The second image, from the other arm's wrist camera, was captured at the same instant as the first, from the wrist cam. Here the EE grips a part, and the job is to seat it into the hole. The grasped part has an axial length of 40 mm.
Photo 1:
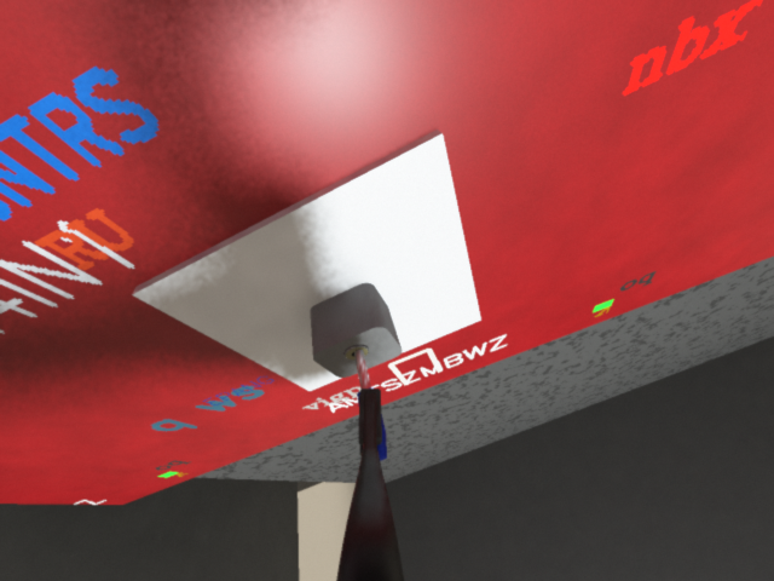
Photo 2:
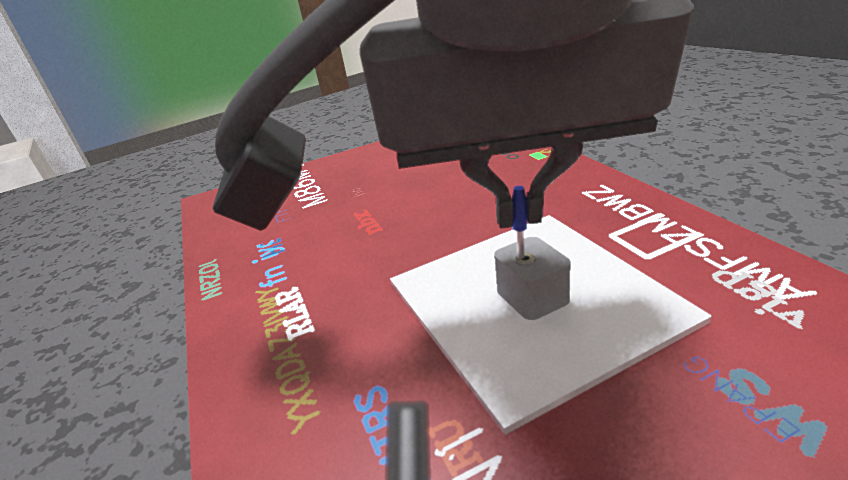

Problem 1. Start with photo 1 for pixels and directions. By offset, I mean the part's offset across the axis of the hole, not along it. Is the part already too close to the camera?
Yes

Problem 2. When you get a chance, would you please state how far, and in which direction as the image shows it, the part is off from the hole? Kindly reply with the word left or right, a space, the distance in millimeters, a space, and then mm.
right 0.9 mm

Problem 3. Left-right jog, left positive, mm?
0.9 mm

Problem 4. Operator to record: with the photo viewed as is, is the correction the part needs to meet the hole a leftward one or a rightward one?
Leftward
